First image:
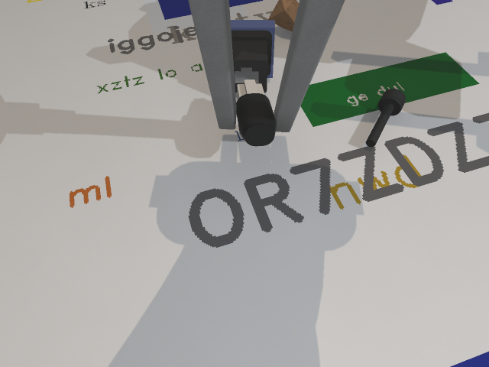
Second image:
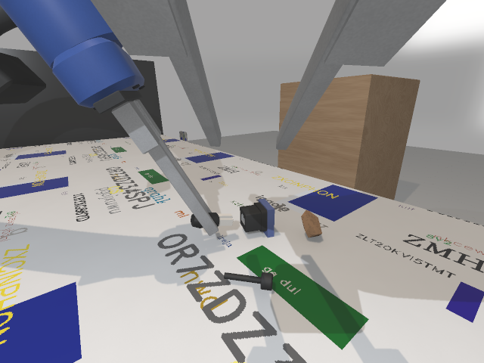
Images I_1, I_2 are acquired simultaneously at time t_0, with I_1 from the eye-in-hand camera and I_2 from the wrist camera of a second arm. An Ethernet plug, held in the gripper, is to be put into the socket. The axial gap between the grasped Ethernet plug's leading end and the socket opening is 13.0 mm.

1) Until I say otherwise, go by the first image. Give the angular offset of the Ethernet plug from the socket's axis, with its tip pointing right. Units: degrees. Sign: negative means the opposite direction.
-7.8

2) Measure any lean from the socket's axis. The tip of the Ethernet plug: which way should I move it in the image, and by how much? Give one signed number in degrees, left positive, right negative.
-7.8°

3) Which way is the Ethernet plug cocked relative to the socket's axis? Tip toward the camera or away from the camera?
Away

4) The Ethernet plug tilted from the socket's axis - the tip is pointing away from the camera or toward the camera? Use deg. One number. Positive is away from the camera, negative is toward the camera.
13.6

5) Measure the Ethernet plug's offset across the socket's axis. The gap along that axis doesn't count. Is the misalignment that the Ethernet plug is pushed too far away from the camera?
No

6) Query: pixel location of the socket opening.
(246, 77)

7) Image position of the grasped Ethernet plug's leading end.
(249, 90)

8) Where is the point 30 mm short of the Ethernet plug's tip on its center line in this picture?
(257, 123)

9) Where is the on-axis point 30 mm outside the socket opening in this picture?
(243, 119)

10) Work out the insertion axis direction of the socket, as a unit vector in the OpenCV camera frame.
[0.05, -0.82, 0.57]

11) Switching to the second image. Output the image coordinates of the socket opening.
(242, 219)

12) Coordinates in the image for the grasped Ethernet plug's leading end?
(230, 219)

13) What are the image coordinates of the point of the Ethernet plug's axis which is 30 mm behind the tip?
(201, 220)

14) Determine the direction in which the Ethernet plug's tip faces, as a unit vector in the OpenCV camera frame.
[0.88, 0.06, 0.46]

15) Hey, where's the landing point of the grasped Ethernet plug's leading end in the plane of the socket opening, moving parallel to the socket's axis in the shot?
(243, 217)

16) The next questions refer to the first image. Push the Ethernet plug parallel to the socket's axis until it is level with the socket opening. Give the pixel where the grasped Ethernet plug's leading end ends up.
(250, 72)

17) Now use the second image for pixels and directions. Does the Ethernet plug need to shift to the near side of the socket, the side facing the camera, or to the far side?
far

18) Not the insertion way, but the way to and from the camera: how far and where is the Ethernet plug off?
2.9 mm too close to the camera
